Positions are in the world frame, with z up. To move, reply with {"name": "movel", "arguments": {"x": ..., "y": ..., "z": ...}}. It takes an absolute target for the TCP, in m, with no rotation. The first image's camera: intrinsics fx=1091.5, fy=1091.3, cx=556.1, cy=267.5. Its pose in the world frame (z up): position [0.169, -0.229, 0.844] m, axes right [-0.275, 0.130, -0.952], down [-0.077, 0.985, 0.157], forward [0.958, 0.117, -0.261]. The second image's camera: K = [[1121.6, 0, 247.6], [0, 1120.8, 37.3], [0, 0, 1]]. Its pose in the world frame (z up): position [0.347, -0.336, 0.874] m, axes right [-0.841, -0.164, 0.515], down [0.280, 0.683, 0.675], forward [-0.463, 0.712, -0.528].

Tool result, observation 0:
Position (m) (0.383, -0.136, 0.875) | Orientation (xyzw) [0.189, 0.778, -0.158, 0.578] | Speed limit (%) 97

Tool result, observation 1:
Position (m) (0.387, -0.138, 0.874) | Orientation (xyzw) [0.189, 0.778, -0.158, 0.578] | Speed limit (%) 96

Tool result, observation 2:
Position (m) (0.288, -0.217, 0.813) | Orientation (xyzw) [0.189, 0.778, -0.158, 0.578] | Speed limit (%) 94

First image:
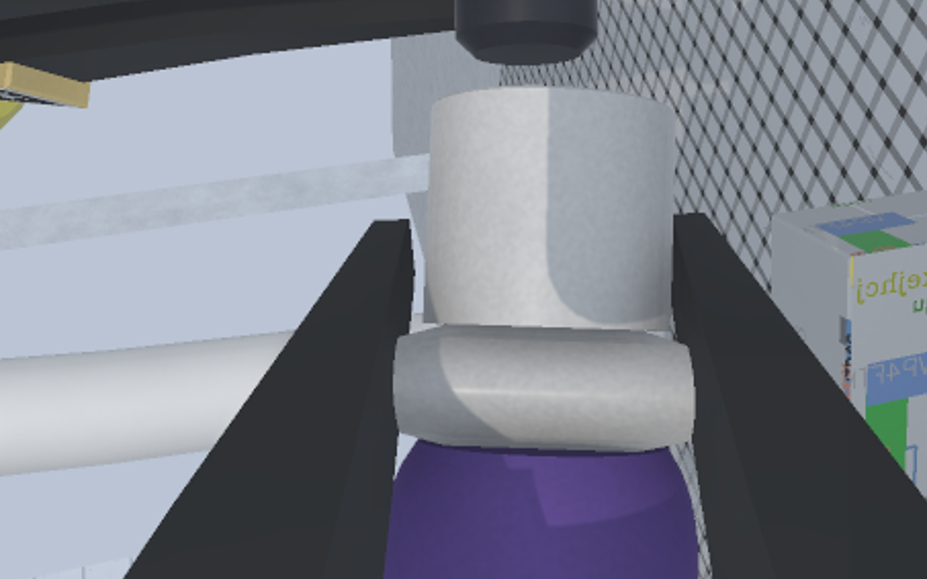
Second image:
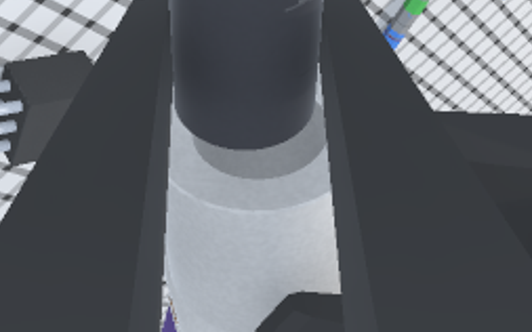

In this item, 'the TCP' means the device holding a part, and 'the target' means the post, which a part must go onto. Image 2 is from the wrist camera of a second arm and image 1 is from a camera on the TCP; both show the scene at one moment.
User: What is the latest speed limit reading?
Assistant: 94%
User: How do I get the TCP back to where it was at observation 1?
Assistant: {"name": "movel", "arguments": {"x": 0.387, "y": -0.138, "z": 0.874}}
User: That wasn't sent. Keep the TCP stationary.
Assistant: {"name": "movel", "arguments": {"x": 0.288, "y": -0.217, "z": 0.813}}
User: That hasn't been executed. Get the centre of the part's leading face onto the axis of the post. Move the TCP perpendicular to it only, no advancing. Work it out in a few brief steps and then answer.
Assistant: Now at (0.288, -0.217, 0.813)
Move by (0.004, 0.000, 0.002)
x: 0.288 + 0.004 = 0.292
y: -0.217 + 0.000 = -0.217
z: 0.813 + 0.002 = 0.815
=> {"name": "movel", "arguments": {"x": 0.292, "y": -0.217, "z": 0.815}}
